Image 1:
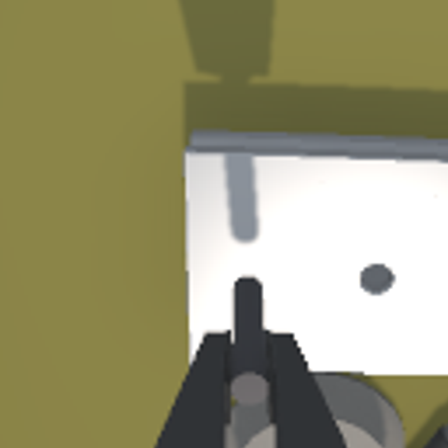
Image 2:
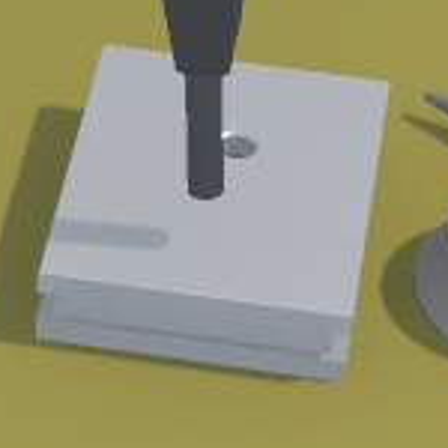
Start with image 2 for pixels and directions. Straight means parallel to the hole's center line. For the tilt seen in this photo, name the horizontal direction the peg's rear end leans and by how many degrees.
Left, 5°

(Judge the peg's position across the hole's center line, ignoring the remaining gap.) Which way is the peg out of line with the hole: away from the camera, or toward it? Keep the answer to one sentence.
It is out of line toward the camera.

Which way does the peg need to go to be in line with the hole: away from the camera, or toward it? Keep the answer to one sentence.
It needs to go away from the camera.

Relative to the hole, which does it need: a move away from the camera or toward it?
away

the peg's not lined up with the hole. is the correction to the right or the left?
to the right

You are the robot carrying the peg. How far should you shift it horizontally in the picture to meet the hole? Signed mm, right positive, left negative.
+6 mm

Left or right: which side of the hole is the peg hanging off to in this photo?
left

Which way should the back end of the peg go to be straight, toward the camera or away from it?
Toward the camera, by 5°.

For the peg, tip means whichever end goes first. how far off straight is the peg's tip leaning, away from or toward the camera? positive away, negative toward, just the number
-5°
